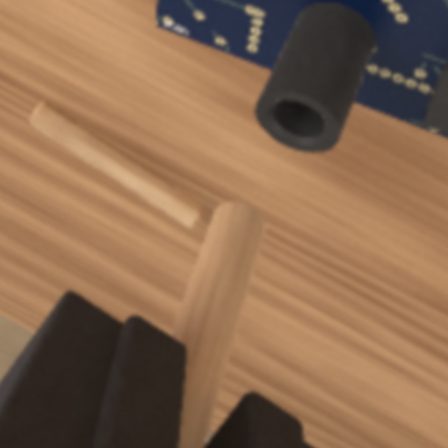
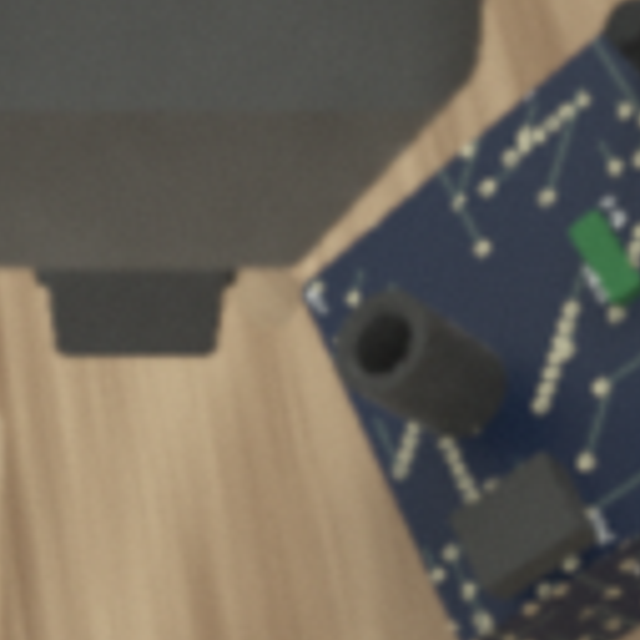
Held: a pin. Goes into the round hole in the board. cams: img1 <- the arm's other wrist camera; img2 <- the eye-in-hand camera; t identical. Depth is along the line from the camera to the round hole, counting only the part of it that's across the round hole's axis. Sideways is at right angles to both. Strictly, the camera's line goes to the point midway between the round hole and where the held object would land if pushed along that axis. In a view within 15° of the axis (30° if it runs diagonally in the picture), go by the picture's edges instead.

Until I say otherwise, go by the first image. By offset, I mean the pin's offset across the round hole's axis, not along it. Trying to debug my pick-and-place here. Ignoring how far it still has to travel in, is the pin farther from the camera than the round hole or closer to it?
Farther

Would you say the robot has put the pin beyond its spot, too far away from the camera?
Yes

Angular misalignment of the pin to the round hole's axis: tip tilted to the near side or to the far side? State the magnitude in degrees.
far side, 13°

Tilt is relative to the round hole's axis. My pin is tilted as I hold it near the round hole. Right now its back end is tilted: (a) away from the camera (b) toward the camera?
b

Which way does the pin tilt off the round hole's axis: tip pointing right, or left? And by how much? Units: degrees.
left, 5°

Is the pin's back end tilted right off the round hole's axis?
yes
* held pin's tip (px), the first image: (241, 215)
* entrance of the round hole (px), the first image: (296, 123)
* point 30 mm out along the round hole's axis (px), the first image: (180, 390)
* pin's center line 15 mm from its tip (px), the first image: (201, 342)
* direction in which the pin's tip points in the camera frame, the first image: [0.24, -0.54, 0.81]
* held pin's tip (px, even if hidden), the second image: (276, 303)
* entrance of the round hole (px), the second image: (379, 342)
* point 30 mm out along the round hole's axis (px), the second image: (159, 208)
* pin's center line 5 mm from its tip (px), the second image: (252, 279)
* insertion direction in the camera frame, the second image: [0.66, 0.19, 0.72]
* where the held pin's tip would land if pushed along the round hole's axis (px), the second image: (350, 346)
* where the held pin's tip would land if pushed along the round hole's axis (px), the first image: (279, 131)

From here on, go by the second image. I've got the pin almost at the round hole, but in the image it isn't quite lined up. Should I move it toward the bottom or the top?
top

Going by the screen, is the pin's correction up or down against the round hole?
The correction is up on the screen.
